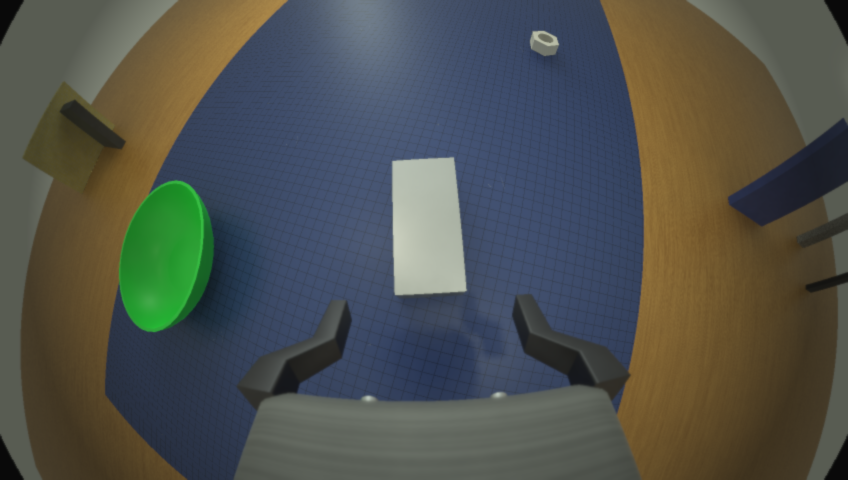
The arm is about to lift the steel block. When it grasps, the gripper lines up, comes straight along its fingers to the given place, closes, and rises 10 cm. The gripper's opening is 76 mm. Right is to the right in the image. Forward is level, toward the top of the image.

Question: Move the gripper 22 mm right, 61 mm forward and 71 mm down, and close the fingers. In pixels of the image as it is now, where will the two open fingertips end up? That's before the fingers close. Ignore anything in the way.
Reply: [410, 231] and [511, 228]

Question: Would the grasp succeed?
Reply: No.

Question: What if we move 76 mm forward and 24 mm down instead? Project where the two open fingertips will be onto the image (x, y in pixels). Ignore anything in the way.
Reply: [369, 185] and [493, 181]

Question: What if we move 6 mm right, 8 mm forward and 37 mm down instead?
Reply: [376, 300] and [505, 296]

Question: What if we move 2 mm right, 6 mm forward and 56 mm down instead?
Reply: [376, 305] and [493, 301]

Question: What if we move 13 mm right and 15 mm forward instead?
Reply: [377, 280] and [536, 274]
